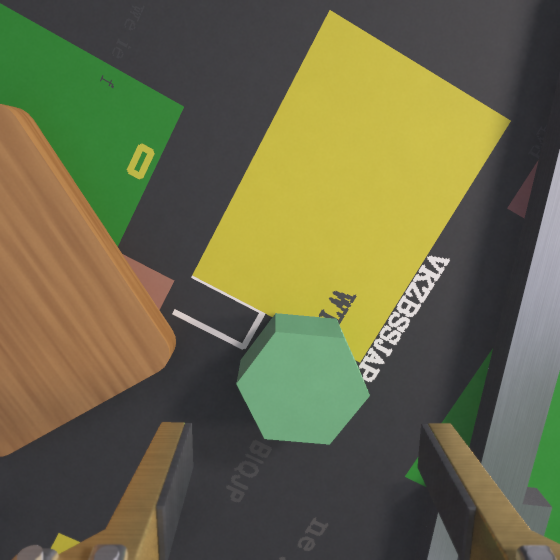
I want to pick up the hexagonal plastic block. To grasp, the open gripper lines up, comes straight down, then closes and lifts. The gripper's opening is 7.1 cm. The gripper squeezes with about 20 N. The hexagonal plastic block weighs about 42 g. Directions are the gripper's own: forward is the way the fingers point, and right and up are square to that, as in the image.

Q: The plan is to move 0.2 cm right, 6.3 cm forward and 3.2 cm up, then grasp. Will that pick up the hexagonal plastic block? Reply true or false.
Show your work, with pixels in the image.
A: Open fingertips: (219, 293) and (387, 295)
Their height above the table: 0.6 cm
Way in: clear.
Between the pads: nothing. They close 0.2 cm to the side of it.
Answer: false

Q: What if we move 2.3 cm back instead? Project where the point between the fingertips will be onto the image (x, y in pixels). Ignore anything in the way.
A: (311, 494)

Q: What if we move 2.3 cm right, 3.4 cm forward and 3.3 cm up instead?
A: (364, 312)

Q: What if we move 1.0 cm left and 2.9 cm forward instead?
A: (275, 401)

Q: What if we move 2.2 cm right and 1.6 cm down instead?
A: (373, 489)

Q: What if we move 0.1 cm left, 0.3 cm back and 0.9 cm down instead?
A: (303, 476)

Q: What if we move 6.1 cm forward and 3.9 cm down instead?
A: (296, 446)

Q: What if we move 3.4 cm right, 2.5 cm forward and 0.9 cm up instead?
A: (398, 384)
